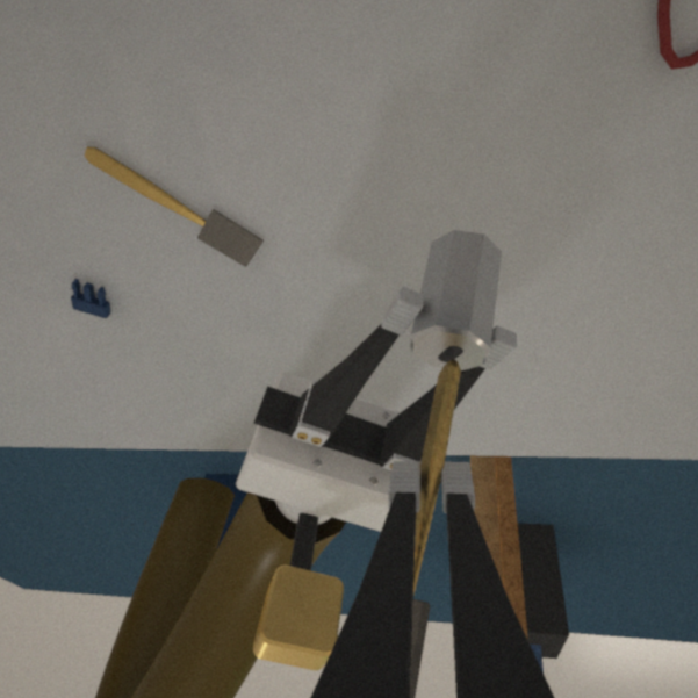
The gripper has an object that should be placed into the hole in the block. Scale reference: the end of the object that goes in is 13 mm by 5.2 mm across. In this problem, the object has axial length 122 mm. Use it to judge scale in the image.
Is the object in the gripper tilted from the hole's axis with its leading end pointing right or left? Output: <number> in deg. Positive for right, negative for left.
1
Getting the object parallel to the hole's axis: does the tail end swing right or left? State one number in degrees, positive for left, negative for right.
-1
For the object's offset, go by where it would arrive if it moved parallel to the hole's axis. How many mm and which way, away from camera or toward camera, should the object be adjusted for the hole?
2.6 mm toward the camera.
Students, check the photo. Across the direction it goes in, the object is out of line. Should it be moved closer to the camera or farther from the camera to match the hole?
Closer
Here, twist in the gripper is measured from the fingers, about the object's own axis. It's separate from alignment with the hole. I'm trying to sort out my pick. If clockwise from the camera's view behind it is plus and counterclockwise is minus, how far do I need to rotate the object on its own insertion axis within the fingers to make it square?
-25°
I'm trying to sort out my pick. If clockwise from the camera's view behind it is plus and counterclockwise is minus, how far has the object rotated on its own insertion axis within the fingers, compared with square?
25°
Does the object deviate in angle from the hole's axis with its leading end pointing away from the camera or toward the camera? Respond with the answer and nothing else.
toward
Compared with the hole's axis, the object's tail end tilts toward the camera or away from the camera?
away
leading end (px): x=451, y=363
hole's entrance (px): x=450, y=354
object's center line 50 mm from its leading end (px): x=426, y=492
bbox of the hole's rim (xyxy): [437, 345, 463, 362]
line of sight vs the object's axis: 63°
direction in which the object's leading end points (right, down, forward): [0.23, -0.86, 0.45]
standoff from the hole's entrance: 2.5 mm
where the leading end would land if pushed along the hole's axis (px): x=452, y=358
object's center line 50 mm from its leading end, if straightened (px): x=429, y=491
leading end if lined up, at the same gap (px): x=449, y=359
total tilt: 2°
